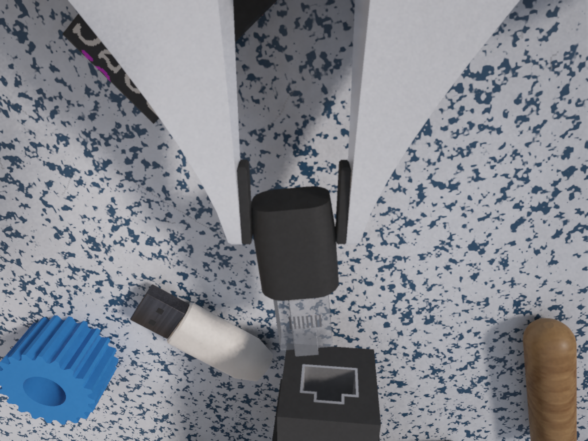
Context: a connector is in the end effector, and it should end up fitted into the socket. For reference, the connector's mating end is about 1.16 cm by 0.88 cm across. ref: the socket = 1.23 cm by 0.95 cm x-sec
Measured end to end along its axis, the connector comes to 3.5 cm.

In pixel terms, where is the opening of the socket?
x=329, y=380
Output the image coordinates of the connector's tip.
x=306, y=339
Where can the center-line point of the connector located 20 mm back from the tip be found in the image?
x=298, y=264
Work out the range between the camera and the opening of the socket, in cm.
11.3 cm
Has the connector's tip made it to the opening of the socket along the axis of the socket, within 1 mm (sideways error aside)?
No
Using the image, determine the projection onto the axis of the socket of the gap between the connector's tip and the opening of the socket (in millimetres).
12
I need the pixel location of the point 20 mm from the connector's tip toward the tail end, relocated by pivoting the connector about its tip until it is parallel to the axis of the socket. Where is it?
x=308, y=267
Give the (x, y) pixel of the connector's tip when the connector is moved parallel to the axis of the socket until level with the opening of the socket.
x=305, y=374
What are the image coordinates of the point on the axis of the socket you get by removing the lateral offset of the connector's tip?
x=331, y=344
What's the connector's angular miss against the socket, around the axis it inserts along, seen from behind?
5 degrees counterclockwise
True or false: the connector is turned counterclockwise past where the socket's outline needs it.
True
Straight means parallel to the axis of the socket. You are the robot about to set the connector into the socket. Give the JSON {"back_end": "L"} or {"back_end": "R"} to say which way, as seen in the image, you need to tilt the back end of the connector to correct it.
{"back_end": "R"}
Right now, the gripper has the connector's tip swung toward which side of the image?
Right
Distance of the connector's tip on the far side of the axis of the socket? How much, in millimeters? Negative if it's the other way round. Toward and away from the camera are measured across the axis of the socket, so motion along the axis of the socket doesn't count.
+1
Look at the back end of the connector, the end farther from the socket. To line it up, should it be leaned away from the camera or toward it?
Toward it
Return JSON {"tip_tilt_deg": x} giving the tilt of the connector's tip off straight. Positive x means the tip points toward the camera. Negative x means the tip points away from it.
{"tip_tilt_deg": 4}
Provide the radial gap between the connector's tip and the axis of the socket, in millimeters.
6
